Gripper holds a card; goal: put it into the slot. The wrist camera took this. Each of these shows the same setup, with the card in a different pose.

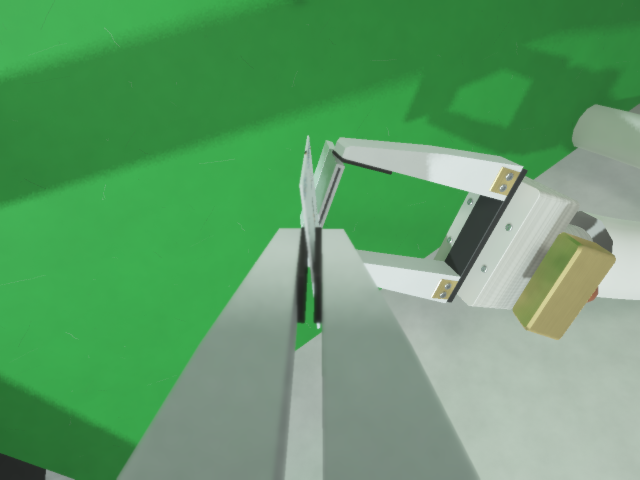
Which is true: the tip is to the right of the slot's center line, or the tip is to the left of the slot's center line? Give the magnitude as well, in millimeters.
left, 1.8 mm
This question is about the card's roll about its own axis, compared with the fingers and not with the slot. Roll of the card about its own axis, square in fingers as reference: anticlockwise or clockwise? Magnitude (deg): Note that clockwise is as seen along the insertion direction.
anticlockwise, 6°
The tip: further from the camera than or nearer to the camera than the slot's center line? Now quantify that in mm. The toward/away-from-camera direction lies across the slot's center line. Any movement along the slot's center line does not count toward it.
nearer, 17.2 mm
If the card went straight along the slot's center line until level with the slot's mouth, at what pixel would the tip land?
x=313, y=185
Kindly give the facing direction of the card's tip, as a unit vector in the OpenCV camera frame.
[0.00, -0.42, 0.91]

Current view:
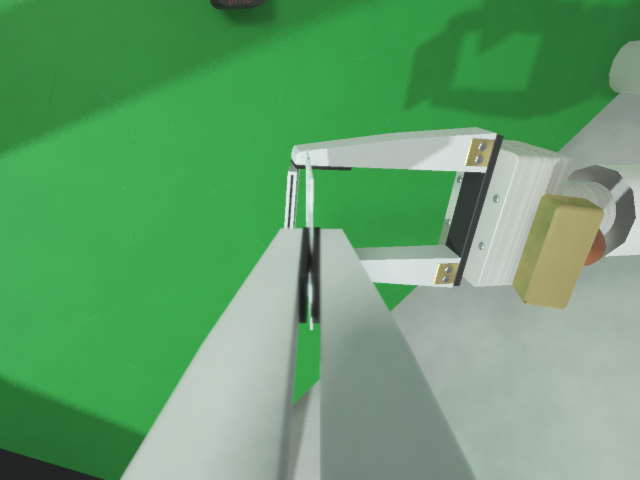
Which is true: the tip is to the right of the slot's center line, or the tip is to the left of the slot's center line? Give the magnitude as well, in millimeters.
right, 8.2 mm
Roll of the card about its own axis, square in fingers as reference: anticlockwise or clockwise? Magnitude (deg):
0°
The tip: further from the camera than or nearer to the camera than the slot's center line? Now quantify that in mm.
nearer, 18.0 mm
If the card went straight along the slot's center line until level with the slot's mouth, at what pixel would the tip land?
x=307, y=193
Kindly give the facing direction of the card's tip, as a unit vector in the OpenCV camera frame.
[-0.05, -0.34, 0.94]

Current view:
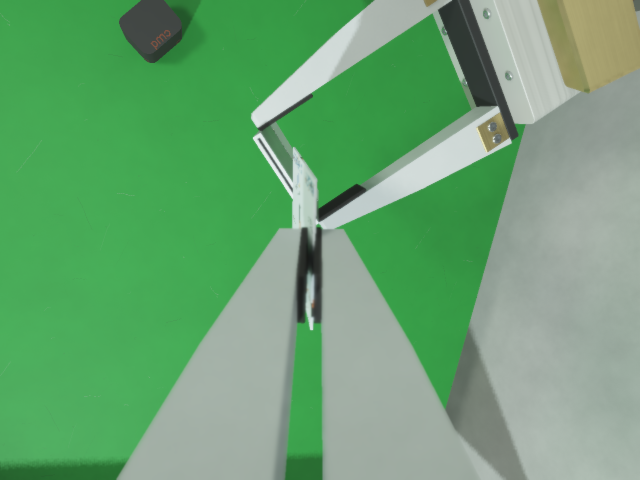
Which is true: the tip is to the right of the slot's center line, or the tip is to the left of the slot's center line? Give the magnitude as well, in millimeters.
right, 5.0 mm
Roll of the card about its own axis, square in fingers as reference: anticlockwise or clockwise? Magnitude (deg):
clockwise, 1°
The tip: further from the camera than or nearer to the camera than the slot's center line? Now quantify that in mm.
further, 6.7 mm
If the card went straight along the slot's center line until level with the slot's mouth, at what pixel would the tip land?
x=293, y=196
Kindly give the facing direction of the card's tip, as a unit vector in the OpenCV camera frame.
[-0.14, -0.34, 0.93]
